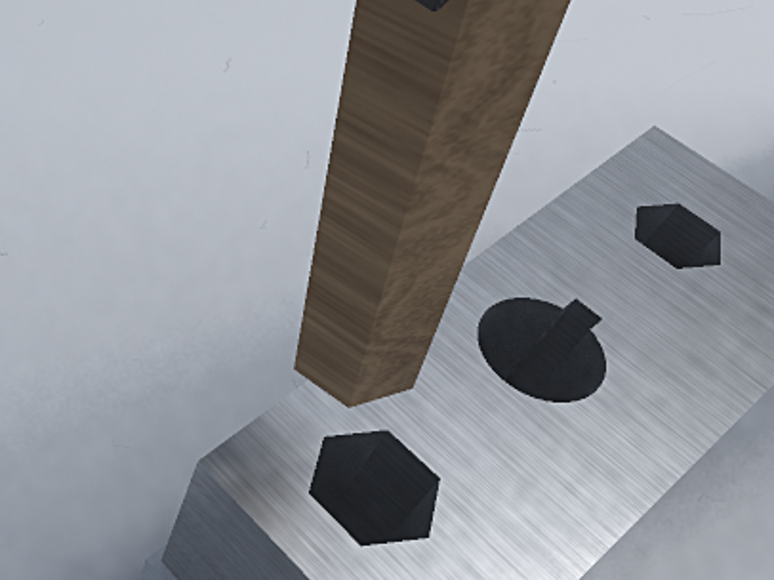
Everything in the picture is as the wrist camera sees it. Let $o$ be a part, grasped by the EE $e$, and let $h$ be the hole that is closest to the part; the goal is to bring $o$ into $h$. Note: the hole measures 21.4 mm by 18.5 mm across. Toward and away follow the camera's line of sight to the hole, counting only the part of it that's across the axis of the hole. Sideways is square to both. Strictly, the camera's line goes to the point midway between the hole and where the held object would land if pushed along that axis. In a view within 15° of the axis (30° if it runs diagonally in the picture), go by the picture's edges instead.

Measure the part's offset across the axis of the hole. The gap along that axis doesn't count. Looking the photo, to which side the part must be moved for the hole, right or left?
Right
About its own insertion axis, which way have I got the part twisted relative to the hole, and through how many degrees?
Counterclockwise, through 6.7 degrees.
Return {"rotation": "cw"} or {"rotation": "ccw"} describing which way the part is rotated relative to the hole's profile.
{"rotation": "ccw"}
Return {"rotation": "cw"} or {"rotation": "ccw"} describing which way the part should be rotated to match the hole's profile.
{"rotation": "cw"}
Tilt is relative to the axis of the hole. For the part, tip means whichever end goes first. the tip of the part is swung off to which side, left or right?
right
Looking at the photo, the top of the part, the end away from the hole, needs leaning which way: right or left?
right
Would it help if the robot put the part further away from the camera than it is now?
No
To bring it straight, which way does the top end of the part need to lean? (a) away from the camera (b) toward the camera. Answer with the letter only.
a
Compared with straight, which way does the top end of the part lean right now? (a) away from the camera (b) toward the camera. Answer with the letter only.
b
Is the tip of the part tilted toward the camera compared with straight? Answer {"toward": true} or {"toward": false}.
{"toward": false}
